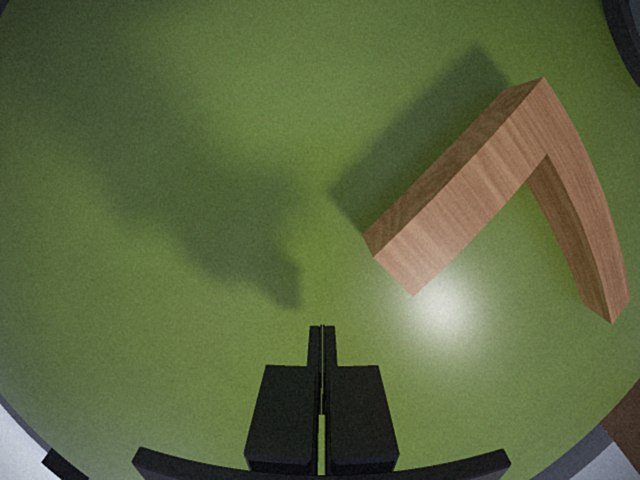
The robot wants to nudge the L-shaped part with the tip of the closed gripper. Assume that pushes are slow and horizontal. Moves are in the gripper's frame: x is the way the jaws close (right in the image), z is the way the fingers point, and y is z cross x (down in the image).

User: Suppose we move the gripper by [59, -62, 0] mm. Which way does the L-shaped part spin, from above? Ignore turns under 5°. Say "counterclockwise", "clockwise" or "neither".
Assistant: clockwise

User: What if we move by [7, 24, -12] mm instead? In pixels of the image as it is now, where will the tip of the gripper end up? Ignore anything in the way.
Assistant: [340, 407]

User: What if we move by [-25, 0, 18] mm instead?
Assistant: [267, 321]
